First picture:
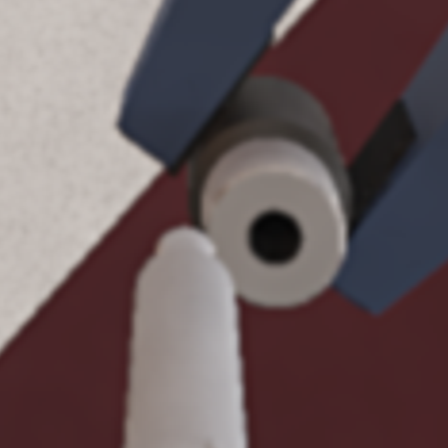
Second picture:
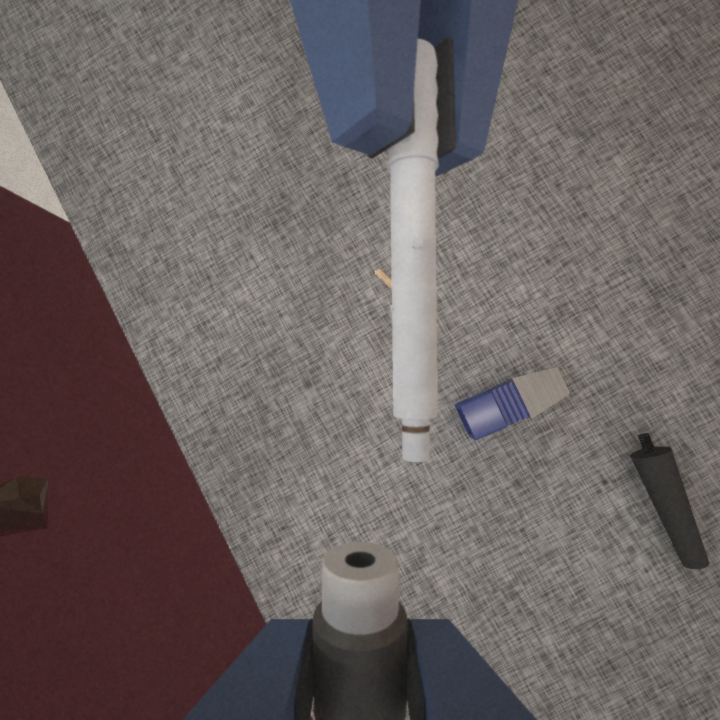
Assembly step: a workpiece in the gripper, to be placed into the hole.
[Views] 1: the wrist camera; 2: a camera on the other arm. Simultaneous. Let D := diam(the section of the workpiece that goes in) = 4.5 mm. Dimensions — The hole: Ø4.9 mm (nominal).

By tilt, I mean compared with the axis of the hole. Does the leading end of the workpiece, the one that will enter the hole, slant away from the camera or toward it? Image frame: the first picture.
toward
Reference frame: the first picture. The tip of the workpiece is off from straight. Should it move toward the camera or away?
away
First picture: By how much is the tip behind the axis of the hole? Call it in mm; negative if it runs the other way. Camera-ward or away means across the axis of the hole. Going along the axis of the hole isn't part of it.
-5.3
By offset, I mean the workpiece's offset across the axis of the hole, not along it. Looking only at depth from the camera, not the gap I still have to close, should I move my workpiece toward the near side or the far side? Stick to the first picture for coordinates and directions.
Toward the far side.
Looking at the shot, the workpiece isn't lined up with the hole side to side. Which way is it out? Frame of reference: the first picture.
Left
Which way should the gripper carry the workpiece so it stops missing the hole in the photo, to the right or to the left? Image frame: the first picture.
It should carry it to the right.
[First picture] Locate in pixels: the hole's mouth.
[274, 237]
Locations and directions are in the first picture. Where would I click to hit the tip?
[185, 255]
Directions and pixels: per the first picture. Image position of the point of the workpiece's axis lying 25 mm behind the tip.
[185, 416]
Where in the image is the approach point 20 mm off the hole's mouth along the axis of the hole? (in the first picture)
[289, 333]
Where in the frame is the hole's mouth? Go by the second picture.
[360, 559]
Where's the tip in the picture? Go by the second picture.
[415, 458]
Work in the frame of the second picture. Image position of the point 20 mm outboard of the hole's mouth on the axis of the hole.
[360, 441]
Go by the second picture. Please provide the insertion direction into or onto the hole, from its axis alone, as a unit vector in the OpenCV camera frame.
[0.00, 1.00, 0.04]
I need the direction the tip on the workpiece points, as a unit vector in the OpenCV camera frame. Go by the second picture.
[0.02, 1.00, 0.02]
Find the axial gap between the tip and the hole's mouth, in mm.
16.9 mm
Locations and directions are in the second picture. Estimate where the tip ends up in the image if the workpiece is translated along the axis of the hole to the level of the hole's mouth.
[415, 556]
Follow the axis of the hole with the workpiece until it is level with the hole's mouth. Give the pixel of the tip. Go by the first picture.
[185, 184]
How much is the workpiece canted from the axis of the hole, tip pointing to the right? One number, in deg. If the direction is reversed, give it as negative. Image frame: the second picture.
1
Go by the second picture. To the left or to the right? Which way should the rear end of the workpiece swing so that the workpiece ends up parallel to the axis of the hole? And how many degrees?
right, 1 degree
